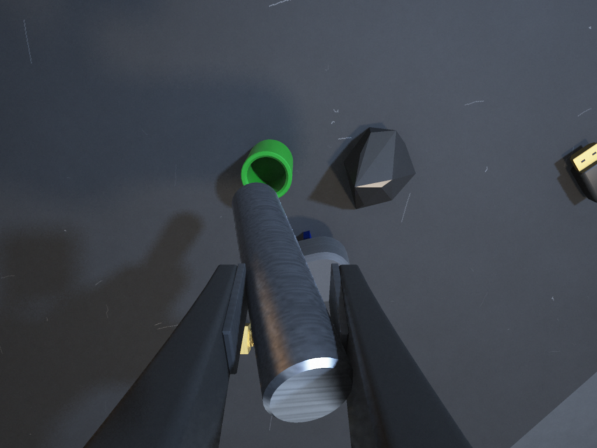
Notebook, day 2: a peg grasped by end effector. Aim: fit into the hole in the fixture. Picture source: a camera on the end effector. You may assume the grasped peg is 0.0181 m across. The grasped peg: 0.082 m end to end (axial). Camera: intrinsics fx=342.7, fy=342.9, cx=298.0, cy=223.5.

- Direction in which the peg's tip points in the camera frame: [-0.24, -0.49, 0.84]
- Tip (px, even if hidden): [255, 203]
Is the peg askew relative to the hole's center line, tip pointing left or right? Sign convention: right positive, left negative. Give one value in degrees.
-15
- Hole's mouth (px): [266, 177]
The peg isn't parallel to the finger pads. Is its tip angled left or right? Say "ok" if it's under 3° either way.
Left
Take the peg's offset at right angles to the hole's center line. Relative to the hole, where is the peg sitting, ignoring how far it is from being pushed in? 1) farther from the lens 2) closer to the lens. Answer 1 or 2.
2
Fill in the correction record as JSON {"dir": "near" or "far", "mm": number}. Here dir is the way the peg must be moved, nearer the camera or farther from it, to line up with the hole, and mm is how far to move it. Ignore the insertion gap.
{"dir": "far", "mm": 3}
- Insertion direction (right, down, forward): [0.00, -0.43, 0.90]
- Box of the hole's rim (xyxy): [246, 157, 286, 195]
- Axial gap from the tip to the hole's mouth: 43 mm
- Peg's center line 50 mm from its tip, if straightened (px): [231, 276]
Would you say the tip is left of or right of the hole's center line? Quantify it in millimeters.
Left, 1 mm
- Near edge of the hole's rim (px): [272, 158]
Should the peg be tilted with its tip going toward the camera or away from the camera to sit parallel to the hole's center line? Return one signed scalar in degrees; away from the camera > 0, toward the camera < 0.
0
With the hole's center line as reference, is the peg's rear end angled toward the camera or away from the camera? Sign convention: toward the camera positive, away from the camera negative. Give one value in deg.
0
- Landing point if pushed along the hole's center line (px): [265, 171]
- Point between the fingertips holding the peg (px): [288, 282]
